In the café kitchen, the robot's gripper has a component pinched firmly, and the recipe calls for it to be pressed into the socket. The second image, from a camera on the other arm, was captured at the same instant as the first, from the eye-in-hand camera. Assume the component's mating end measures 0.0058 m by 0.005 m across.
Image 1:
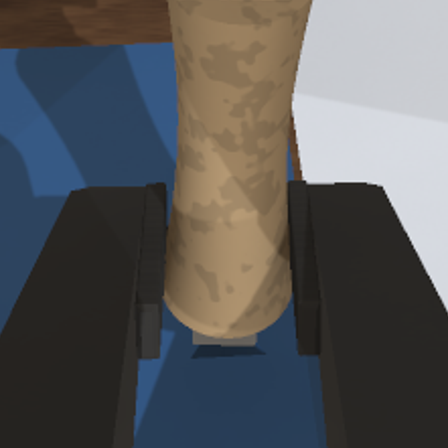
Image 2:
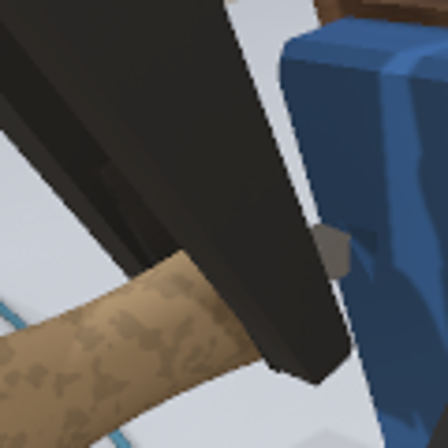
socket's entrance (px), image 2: [362, 245]
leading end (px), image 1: [223, 332]
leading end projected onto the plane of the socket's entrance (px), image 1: [223, 352]
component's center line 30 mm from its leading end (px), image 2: [60, 386]

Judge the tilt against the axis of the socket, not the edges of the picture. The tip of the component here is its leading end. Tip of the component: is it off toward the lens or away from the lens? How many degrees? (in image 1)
Toward the lens, 2°

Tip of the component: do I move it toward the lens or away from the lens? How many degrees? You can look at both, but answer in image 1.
Away from the lens, 2°
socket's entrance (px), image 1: [227, 339]
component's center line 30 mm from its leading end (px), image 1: [236, 68]
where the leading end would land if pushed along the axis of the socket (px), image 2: [361, 232]

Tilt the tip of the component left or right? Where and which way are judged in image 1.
Right

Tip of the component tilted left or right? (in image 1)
Left
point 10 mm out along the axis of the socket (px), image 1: [227, 263]
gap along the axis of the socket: 2.6 mm
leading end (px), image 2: [339, 243]
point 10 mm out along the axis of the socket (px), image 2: [278, 287]

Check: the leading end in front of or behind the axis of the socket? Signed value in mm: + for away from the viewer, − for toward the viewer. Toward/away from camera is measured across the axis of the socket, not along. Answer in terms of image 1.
-1.5

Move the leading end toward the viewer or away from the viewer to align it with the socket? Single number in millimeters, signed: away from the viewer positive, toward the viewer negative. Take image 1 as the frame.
+1.5
